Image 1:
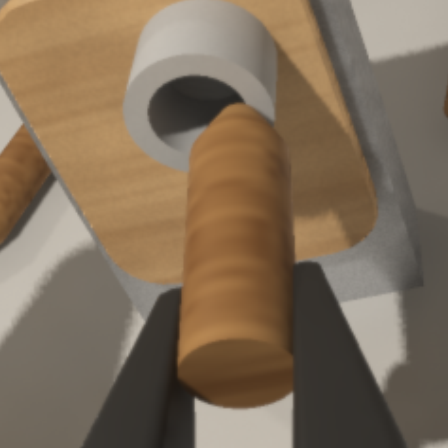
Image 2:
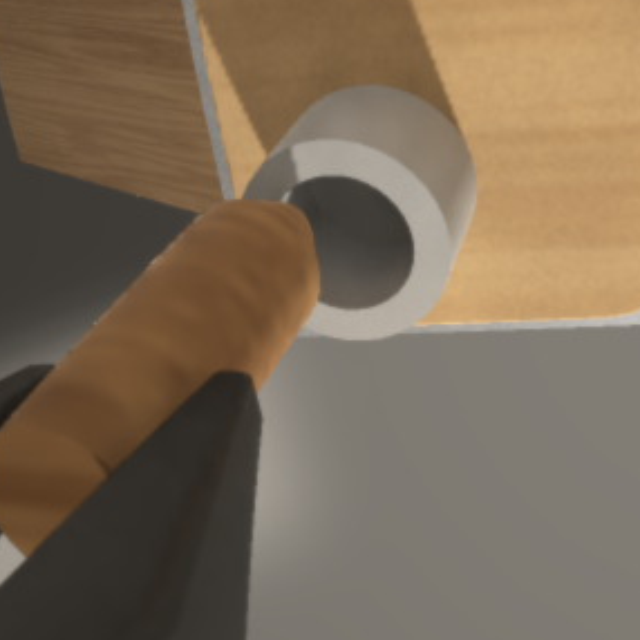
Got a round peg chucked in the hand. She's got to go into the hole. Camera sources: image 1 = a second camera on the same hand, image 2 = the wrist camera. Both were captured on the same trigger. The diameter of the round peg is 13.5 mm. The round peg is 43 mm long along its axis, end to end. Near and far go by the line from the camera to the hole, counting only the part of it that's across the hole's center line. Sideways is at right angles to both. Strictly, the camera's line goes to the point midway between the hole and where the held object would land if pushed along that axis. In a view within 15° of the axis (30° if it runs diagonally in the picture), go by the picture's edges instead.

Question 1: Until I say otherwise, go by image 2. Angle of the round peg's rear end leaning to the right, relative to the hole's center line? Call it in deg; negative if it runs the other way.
-3.4

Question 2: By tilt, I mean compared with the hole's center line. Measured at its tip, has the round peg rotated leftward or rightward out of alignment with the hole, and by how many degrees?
Rightward, 3.4°

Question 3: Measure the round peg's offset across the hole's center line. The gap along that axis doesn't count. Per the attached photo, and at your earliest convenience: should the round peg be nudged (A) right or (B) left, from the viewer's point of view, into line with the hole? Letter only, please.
A

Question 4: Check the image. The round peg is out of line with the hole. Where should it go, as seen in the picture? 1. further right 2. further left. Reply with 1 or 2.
1

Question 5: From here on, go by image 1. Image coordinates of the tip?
(239, 119)

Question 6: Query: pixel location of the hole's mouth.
(198, 116)

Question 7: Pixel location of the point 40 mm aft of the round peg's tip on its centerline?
(239, 354)

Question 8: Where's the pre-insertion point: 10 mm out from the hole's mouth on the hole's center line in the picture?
(191, 163)

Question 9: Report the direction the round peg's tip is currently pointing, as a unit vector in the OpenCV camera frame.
[0.00, -0.62, 0.78]

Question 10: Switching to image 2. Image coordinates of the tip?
(283, 230)

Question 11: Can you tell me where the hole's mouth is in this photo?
(341, 244)

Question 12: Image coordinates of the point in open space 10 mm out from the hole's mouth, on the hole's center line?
(311, 298)

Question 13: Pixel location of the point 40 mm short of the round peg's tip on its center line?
(81, 487)

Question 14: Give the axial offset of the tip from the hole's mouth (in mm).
0.3 mm

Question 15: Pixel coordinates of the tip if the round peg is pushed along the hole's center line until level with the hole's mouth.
(284, 228)

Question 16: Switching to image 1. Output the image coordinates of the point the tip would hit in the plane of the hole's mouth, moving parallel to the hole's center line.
(240, 118)
